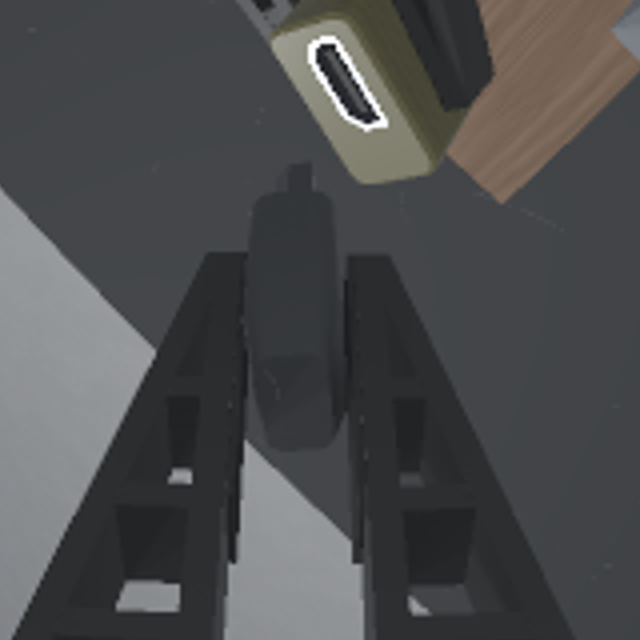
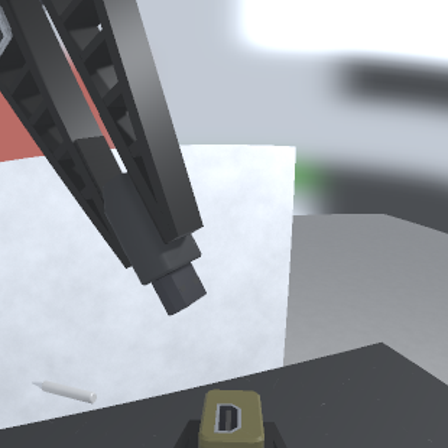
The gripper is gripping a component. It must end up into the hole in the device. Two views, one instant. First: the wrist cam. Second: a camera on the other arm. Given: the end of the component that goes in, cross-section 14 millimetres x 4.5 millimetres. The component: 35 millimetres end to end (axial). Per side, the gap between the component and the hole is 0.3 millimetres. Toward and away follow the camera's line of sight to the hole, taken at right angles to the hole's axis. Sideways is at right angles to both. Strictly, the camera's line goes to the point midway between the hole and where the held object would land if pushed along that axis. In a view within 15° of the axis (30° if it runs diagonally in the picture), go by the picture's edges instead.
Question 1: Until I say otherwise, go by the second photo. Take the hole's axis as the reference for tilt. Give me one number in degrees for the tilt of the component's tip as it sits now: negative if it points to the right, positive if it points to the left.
-28°
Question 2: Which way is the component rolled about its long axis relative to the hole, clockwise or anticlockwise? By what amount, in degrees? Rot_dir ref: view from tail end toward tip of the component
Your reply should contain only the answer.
26° clockwise
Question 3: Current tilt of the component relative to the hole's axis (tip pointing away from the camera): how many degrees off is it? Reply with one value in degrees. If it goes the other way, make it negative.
-6
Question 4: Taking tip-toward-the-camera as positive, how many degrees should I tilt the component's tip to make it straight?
-6 degrees
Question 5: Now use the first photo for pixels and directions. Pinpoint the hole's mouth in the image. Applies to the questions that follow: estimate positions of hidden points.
[344, 84]
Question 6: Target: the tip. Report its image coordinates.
[298, 210]
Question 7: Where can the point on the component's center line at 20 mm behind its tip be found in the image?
[297, 312]
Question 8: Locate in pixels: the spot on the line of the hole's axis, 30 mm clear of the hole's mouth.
[246, 217]
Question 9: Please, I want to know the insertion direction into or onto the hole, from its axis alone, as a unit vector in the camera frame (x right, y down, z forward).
[0.44, -0.56, 0.70]
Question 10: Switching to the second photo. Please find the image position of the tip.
[190, 303]
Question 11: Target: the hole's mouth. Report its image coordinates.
[228, 417]
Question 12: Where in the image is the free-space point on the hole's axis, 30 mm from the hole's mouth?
[231, 308]
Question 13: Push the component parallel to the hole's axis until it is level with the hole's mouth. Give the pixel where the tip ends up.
[191, 416]
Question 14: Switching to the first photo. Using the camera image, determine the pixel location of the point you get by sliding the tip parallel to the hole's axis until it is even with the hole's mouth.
[396, 69]
